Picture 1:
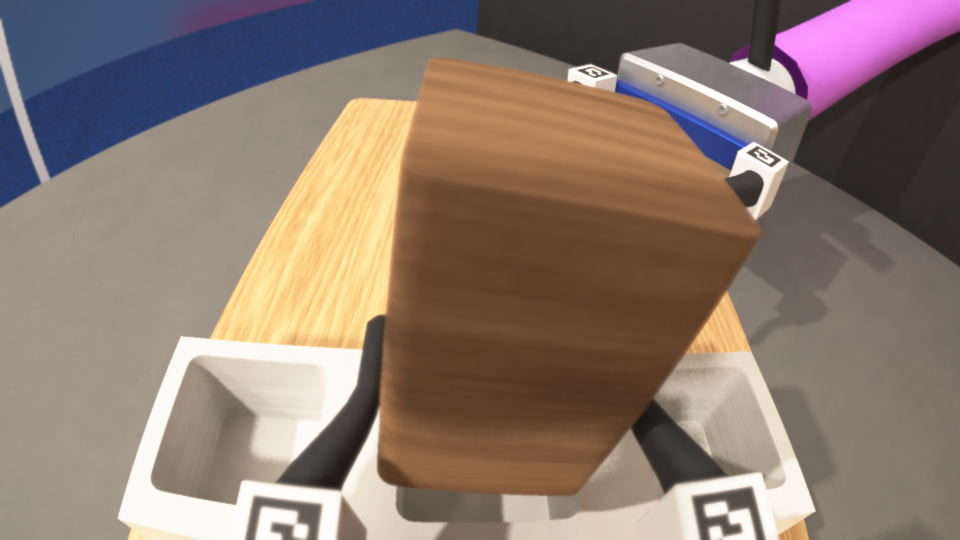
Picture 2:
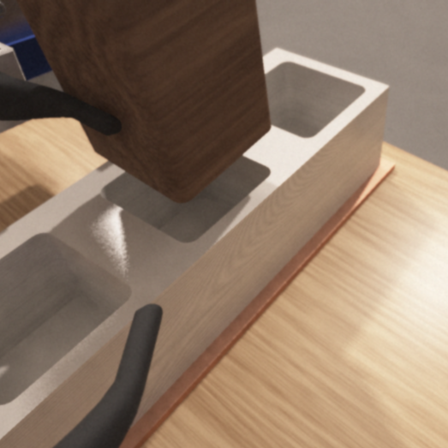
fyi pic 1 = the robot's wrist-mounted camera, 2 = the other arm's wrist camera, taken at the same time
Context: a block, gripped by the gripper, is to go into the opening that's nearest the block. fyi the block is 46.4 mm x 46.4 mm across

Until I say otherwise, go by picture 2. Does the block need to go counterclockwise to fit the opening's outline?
Yes
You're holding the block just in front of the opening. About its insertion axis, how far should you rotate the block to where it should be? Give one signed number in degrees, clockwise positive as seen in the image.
-2.0°
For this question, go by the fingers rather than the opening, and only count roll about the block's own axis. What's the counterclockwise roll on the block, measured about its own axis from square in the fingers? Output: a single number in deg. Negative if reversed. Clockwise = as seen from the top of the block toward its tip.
0.4
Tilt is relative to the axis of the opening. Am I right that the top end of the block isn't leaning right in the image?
Yes
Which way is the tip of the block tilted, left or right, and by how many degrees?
Right, 2.9 degrees
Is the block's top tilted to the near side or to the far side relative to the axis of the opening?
Near side
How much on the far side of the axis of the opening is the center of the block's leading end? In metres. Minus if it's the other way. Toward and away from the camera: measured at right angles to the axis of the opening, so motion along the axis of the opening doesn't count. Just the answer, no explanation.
0.0018
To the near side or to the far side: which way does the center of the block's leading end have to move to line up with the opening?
Near side
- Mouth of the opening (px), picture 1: [486, 440]
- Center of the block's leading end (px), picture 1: [481, 406]
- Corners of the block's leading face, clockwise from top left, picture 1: [395, 325], [560, 345], [584, 496], [374, 483]
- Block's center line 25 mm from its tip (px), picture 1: [504, 339]
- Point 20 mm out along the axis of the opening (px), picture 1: [494, 403]
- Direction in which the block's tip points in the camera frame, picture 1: [-0.19, 0.75, 0.63]
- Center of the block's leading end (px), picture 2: [183, 137]
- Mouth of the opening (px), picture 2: [187, 181]
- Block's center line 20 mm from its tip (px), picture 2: [168, 88]
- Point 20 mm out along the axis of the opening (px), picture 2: [175, 136]
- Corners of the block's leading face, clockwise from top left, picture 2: [88, 148], [183, 79], [276, 125], [183, 207]
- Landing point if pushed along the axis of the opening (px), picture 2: [193, 177]
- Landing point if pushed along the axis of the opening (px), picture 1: [474, 440]
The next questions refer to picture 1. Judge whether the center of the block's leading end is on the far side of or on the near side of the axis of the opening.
Near side
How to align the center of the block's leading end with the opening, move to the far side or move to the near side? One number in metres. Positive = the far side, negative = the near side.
0.0006
